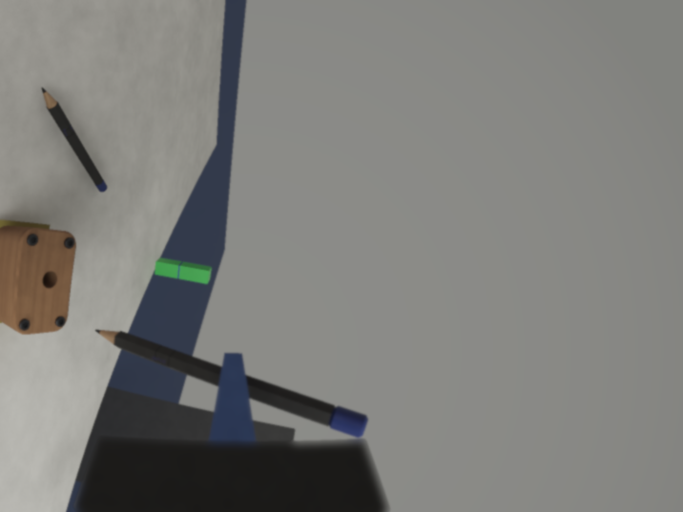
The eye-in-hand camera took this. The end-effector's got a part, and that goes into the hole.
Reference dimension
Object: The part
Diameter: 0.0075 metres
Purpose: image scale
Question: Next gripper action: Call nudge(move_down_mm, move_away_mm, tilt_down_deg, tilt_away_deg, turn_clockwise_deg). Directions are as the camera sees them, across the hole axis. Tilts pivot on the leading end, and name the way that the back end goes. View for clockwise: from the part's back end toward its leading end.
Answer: nudge(-13.8, -11.3, 1, -5, 0)
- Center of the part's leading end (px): (95, 330)
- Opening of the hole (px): (49, 279)
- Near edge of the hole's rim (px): (43, 276)
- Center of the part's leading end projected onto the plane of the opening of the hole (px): (57, 313)
